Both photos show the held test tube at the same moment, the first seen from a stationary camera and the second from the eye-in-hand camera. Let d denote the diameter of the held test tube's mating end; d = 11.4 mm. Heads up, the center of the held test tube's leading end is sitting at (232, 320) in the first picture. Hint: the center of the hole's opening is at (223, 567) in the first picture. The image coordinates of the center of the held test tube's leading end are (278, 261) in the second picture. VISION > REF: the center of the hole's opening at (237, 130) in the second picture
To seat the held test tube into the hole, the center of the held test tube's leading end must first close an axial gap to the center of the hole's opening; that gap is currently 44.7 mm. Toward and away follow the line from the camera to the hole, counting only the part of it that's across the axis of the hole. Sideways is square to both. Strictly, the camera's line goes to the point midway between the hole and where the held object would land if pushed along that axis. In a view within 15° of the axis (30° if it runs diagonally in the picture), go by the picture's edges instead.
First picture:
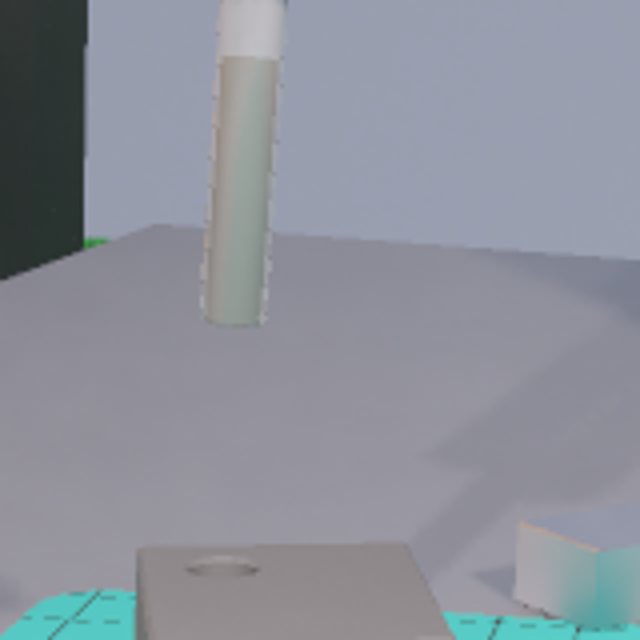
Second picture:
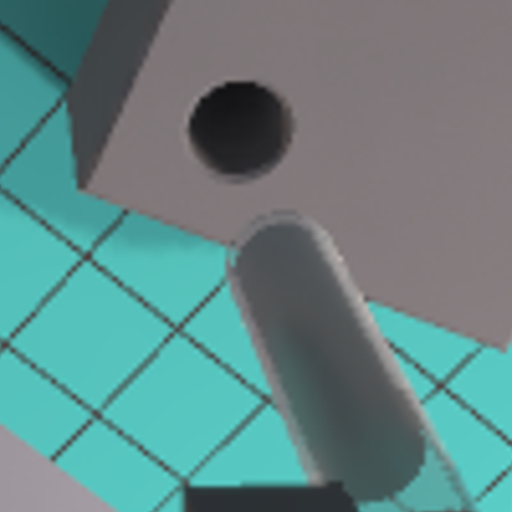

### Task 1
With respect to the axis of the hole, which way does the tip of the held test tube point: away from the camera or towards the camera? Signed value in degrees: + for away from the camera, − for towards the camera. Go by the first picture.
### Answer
2
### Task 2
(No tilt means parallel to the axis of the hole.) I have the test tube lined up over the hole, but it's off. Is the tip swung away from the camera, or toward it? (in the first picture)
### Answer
Away from the camera.
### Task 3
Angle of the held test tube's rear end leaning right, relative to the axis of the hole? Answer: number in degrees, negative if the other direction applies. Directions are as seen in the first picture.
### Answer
2
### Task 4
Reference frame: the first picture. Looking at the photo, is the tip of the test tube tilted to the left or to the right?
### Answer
To the left.
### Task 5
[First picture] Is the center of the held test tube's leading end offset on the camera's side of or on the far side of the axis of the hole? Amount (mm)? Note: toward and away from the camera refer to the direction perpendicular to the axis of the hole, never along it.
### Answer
0.9 mm to the far side
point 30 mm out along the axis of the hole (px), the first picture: (227, 403)
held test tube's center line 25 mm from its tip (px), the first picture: (242, 181)
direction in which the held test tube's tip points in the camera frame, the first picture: [-0.11, 0.98, 0.18]
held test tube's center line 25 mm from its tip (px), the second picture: (322, 355)
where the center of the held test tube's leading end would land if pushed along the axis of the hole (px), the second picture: (233, 124)
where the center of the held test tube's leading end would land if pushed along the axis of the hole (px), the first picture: (225, 565)
